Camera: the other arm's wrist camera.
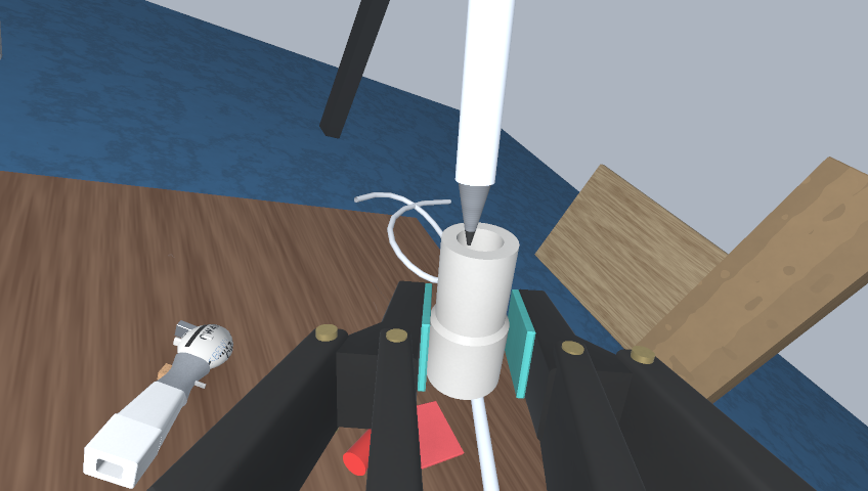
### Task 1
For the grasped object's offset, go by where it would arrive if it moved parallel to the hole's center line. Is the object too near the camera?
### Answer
Yes
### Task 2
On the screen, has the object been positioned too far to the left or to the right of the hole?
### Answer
It has been positioned too far to the left.
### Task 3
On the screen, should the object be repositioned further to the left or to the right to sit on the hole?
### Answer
It should be repositioned further to the right.
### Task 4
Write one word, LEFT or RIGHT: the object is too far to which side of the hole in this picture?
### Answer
LEFT
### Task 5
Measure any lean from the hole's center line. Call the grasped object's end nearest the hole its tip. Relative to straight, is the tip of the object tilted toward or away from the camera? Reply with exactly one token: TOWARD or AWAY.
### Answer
TOWARD
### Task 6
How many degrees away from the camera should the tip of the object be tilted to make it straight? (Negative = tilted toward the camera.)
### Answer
5°
